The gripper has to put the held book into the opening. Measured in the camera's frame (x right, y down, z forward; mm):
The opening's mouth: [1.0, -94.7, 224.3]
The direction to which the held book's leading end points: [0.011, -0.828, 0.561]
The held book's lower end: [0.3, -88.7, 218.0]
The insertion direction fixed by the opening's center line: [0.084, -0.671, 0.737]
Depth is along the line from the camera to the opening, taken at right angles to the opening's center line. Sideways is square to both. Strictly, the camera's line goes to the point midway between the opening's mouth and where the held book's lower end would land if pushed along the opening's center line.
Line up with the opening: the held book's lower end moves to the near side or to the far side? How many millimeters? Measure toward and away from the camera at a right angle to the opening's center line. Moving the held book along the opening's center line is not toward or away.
0 mm

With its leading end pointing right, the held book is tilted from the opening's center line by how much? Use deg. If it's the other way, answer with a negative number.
-7

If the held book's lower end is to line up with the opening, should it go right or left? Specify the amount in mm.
0 mm

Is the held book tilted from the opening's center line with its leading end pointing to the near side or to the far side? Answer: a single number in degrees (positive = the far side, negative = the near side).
-12
